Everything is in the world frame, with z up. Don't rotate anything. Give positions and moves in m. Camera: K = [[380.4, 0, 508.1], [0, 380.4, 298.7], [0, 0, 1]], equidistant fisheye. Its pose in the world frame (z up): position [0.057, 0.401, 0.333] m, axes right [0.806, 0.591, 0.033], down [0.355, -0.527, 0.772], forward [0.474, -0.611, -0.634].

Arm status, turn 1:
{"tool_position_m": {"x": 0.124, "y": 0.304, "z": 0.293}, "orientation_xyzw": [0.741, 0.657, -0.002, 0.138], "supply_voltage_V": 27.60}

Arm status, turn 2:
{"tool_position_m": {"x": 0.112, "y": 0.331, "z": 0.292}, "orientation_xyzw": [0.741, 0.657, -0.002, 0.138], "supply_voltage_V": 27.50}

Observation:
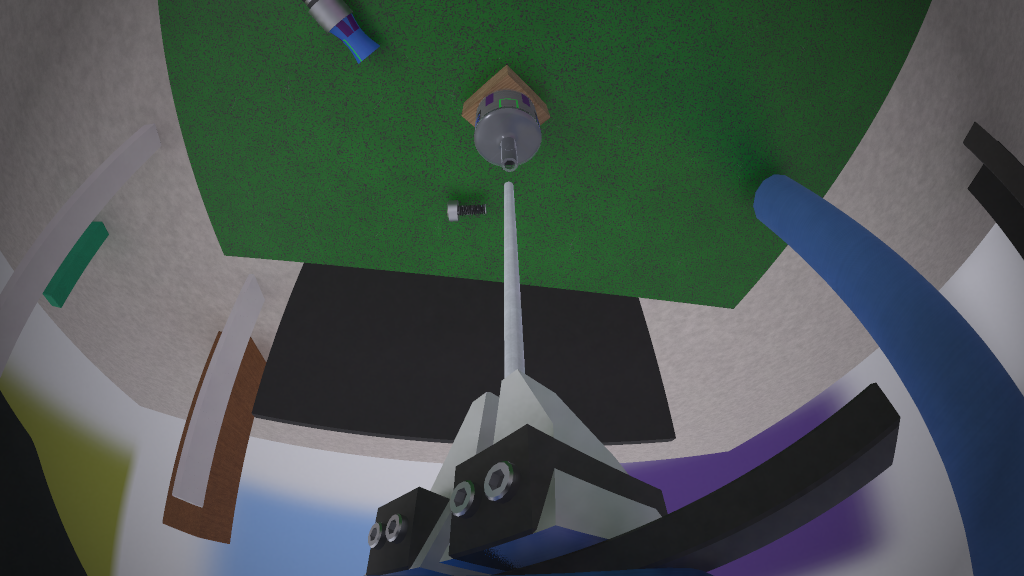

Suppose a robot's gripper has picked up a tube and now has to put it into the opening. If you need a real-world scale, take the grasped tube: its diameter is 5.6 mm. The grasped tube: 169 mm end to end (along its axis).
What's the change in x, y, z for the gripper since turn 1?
{"x": -0.012, "y": 0.027, "z": -0.001}
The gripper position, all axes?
{"x": 0.112, "y": 0.331, "z": 0.292}
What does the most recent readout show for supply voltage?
27.50 V
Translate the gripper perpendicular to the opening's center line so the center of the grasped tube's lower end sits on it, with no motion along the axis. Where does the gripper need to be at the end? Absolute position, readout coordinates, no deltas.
{"x": 0.114, "y": 0.331, "z": 0.292}
